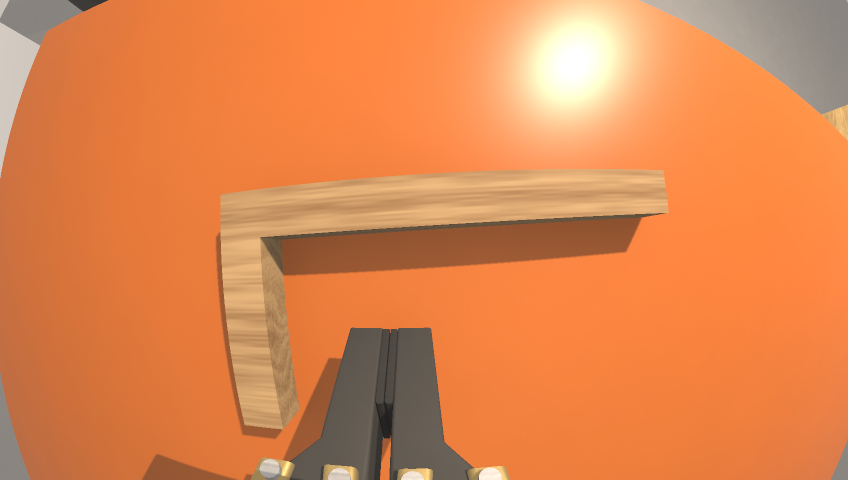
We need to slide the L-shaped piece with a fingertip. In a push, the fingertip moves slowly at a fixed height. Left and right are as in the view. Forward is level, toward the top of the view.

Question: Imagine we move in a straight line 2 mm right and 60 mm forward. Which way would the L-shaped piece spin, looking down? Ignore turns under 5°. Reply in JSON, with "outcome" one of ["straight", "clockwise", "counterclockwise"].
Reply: {"outcome": "straight"}

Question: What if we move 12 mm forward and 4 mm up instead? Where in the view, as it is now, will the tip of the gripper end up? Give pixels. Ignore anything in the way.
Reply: (390, 315)
